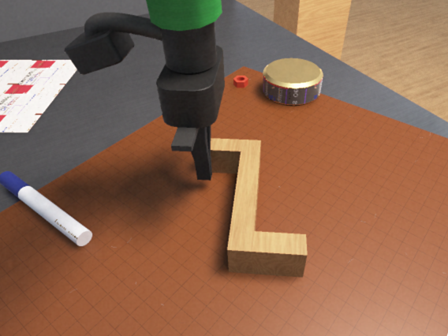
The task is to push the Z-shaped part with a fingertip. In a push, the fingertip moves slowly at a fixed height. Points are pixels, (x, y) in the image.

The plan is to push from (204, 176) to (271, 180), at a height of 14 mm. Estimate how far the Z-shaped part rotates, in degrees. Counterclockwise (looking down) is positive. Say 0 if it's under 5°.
-24
